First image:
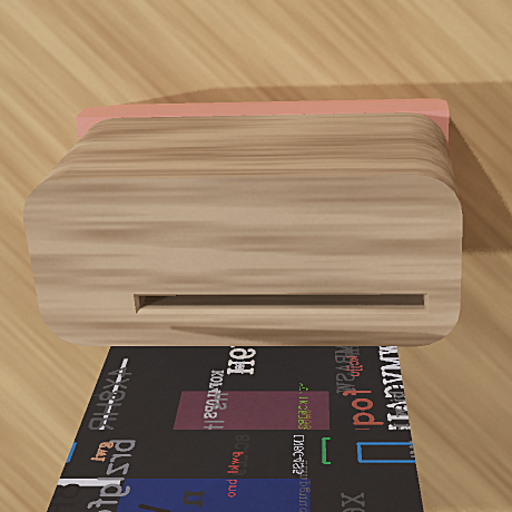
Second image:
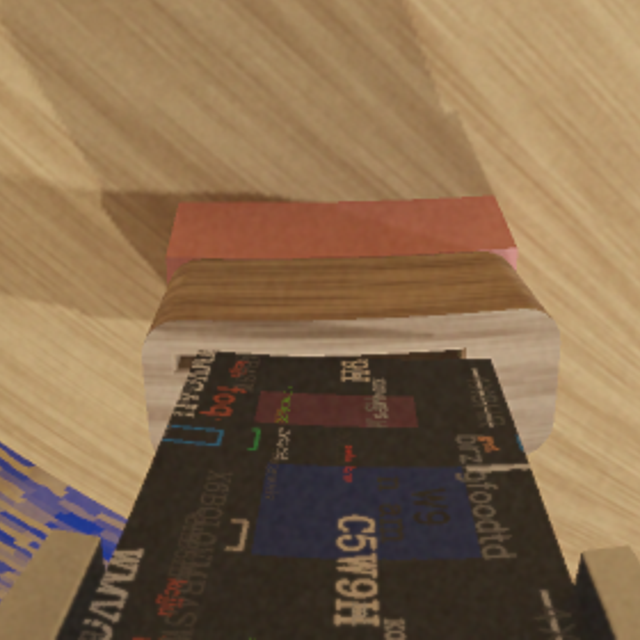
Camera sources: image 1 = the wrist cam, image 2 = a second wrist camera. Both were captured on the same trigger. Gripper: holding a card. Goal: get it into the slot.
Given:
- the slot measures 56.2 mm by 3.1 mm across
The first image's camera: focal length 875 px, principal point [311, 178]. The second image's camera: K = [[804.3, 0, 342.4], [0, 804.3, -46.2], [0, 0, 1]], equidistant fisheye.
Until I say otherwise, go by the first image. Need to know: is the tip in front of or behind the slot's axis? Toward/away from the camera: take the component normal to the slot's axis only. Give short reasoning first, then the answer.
The first image: tip at [253, 347], slot at [279, 303]
The second image: tip at [344, 359], slot at [319, 364]
Let g be the gap along the axis, d the offset away from the first image's camera, and s the offset to the right in the first image
s ≈ -3.2 mm
In the first image it looks 9.0 mm out along the axis: 0.52 g + 0.86 d + 0.02 s = 9.0
In the second image it looks -0.6 mm out along the axis: 0.46 g - 0.86 d - 0.24 s = -0.6
Solving: g = 7.9 mm, d = 5.8 mm
Final answer: Behind

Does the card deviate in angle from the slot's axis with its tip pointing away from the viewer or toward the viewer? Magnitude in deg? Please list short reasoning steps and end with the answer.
If it were straight, the card would be seen about 34° from end-on
It's seen about 33° from end-on
Its tail end leans 34 - 33 = 1° toward the viewer, so its tip points away from the viewer
Final answer: 1 deg away

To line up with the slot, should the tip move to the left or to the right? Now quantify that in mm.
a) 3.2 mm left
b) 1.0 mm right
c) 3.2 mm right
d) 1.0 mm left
c

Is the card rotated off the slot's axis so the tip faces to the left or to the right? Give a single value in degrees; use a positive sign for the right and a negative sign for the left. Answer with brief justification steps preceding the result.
Tip at [253, 347]
30 mm back along its center line: [242, 453]
If it were straight, that would be at [229, 453]
The difference has a component of 11.9 px to the right
At about 6.35 px/mm, that's 11.9 / 6.35 = 1.9 mm
Its tail end leans asin(1.9 / 30) = 4° that way, so its tip points to the left
Final answer: -4

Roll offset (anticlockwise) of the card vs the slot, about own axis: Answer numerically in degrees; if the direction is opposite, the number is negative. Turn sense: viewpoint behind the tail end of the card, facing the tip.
-2

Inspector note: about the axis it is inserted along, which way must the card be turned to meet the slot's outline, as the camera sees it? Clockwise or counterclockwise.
counterclockwise
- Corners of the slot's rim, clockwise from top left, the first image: [137, 297], [425, 296], [424, 310], [139, 310]
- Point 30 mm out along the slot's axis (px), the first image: [261, 397]
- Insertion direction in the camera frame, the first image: [0.07, -0.38, 0.92]
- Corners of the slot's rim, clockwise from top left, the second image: [175, 356], [462, 350], [462, 364], [176, 370]
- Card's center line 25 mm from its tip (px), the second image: [343, 429]
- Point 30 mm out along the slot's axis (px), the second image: [325, 445]
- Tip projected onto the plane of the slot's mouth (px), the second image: [342, 342]
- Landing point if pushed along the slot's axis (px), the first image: [258, 325]
